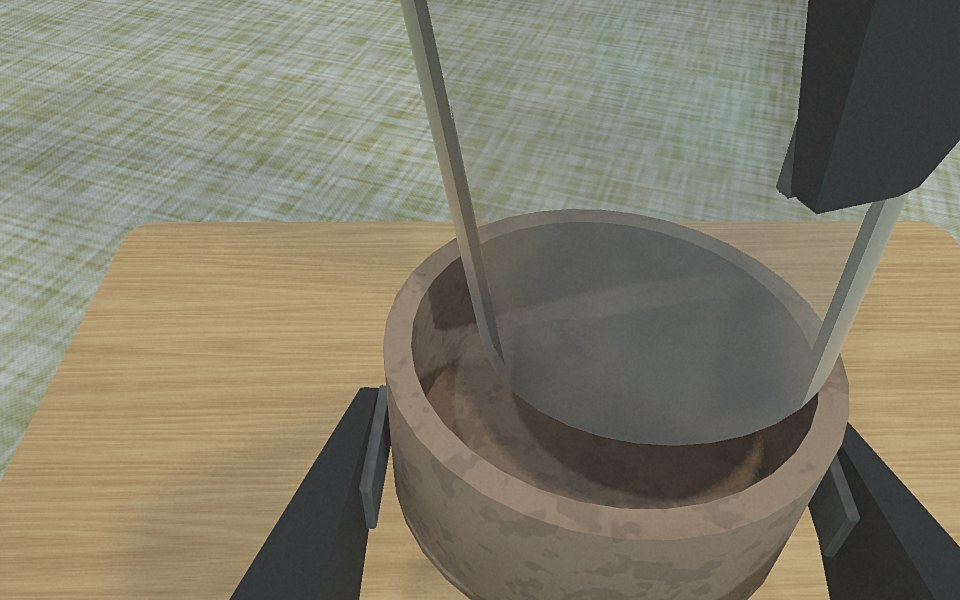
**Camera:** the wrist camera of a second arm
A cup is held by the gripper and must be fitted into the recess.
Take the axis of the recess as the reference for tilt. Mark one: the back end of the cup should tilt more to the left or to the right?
right

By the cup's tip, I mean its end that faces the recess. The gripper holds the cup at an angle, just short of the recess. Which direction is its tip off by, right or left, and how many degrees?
Right, 7 degrees

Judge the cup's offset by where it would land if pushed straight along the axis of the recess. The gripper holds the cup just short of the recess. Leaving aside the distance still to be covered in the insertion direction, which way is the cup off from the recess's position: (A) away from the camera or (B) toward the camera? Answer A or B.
A

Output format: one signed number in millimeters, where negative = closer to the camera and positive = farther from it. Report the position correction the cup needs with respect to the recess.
-2.7

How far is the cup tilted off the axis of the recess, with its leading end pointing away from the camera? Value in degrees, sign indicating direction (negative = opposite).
-1
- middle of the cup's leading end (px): [650, 313]
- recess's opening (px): [610, 336]
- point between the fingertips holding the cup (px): [642, 48]
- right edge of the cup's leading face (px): [836, 334]
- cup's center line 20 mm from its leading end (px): [661, 164]
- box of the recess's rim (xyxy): [411, 222, 818, 507]
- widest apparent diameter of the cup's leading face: 358 px
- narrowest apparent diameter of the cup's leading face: 221 px
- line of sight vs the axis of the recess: 47°
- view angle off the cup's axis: 51°
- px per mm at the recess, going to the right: 8.3
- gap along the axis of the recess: 0.0027 m
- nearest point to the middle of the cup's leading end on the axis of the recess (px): [613, 320]
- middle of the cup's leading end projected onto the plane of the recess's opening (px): [646, 329]
